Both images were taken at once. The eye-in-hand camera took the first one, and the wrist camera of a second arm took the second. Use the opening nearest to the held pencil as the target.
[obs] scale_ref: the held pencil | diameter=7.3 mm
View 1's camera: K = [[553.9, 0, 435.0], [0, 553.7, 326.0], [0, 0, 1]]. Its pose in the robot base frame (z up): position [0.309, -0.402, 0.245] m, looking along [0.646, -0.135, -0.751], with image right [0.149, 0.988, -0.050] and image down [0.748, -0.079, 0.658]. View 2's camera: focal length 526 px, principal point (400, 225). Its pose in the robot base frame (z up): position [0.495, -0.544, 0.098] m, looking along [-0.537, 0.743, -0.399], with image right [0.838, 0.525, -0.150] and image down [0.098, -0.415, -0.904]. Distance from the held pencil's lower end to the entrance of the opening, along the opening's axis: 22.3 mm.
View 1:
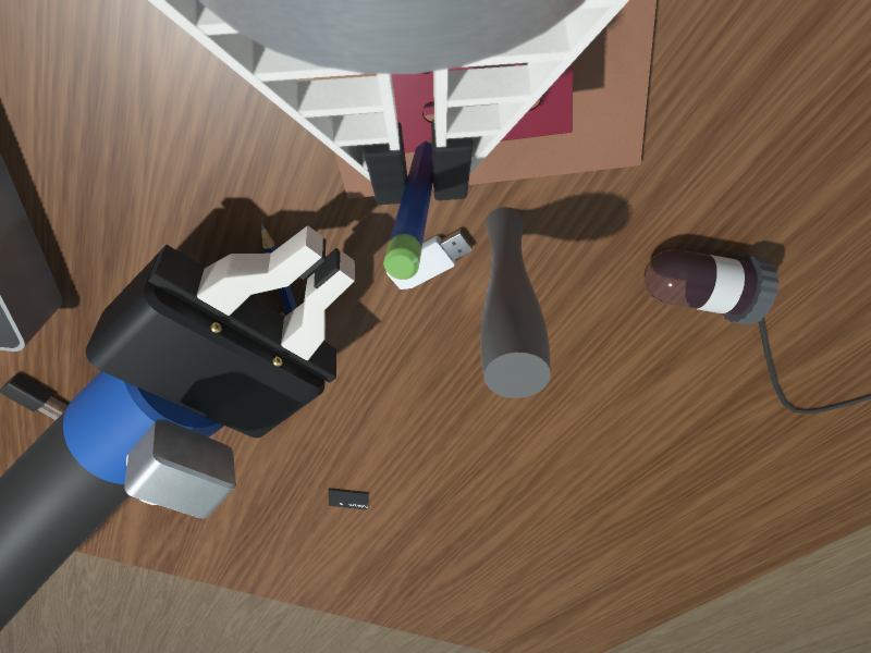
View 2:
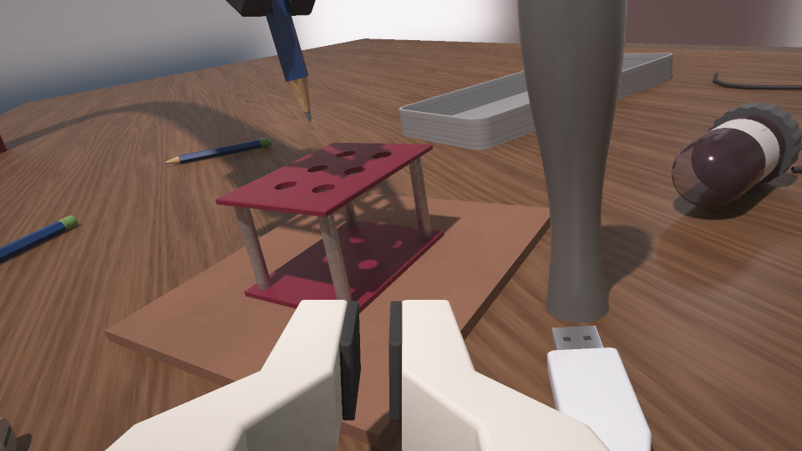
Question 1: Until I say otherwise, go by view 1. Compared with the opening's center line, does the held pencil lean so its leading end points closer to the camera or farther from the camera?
Farther

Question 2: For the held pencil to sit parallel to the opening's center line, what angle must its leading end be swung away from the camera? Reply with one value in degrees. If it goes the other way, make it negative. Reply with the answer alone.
-6
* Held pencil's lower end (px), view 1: (429, 139)
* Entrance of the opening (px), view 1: (433, 112)
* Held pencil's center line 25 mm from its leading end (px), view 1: (423, 165)
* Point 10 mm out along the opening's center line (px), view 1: (431, 123)
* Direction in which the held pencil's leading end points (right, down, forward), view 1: [0.06, -0.58, 0.81]
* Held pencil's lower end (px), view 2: (310, 121)
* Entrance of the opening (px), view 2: (323, 188)
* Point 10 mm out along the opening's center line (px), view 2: (317, 159)
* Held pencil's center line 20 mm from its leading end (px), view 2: (290, 56)
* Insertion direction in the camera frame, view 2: [0.15, 0.90, 0.40]
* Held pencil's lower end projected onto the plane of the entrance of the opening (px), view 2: (325, 188)
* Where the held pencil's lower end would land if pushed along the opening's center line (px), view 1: (433, 114)

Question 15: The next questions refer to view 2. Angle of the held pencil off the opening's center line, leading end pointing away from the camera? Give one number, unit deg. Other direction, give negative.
-4

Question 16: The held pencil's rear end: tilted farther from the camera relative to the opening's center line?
Yes
